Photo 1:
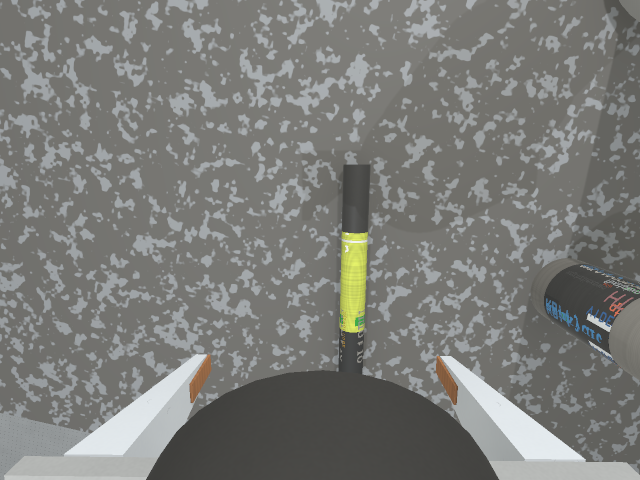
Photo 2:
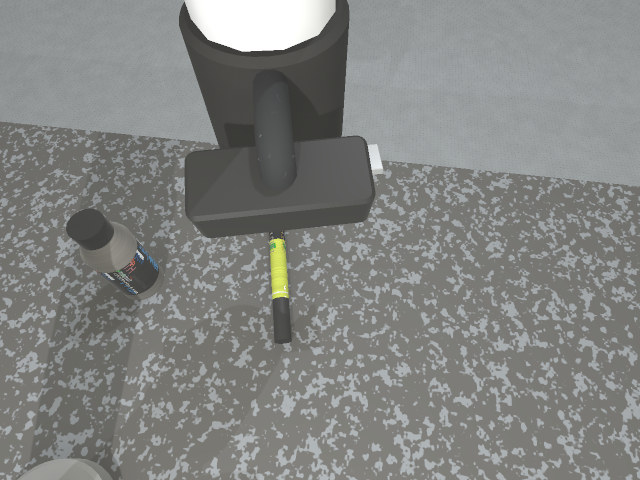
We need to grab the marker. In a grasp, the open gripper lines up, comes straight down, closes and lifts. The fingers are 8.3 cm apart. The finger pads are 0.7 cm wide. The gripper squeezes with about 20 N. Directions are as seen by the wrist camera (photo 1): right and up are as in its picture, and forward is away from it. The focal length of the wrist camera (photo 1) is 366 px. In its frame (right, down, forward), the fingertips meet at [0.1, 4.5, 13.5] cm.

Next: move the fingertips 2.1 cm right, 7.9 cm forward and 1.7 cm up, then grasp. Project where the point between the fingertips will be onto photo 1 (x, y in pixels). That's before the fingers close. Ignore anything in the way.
[358, 289]

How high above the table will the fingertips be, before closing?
2.5 cm

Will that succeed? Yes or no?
No

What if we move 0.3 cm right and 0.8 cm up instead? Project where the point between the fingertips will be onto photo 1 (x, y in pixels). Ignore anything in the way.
[332, 341]

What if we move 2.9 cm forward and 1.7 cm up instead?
[323, 303]

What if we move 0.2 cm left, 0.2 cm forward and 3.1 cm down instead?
[318, 444]

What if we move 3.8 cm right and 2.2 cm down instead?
[427, 422]

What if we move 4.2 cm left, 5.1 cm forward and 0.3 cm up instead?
[239, 324]

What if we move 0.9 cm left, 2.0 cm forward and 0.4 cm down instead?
[301, 355]

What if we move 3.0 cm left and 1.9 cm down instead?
[242, 415]
